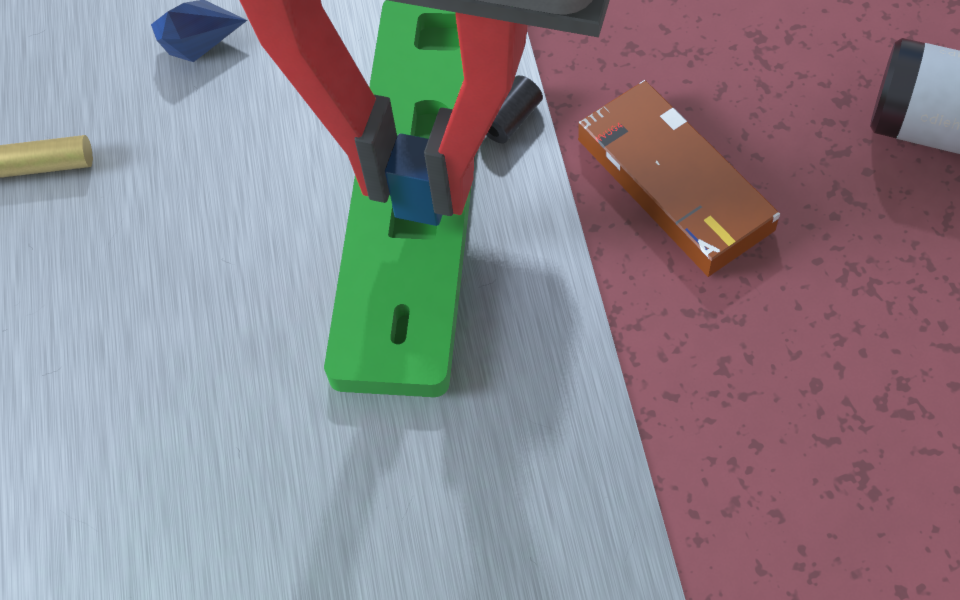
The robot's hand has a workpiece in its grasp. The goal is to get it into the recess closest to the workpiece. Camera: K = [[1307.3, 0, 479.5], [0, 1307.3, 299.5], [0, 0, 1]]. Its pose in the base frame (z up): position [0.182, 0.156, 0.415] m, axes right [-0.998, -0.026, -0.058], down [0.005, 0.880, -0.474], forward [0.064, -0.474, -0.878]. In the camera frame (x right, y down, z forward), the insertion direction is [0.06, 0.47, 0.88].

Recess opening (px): (414, 218)
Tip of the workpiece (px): (422, 202)
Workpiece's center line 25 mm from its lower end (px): (415, 162)
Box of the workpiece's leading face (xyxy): [393, 179, 451, 226]
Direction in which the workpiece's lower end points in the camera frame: [0.06, 0.47, 0.88]
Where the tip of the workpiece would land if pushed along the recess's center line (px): (425, 218)

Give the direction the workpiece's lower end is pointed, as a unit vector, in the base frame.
[0.00, 0.00, -1.00]

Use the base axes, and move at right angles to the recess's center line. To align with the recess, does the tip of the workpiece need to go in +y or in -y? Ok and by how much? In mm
-y, 0.3 mm

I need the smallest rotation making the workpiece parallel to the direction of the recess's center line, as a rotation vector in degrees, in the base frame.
[0, 0, 0]

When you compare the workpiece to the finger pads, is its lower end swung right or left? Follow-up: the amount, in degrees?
0°

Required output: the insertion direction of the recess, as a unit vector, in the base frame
[0.00, 0.00, -1.00]

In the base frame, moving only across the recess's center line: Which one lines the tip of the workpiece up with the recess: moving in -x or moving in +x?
+x

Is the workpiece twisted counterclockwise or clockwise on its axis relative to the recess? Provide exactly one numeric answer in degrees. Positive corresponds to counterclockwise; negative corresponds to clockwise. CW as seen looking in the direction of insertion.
-10

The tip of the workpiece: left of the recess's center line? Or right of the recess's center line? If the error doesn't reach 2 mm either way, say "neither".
Right

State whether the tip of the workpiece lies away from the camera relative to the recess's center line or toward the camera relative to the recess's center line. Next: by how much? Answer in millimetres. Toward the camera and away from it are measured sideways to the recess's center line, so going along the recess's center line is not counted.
Toward, 1.2 mm

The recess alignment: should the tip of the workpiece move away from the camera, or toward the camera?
Away
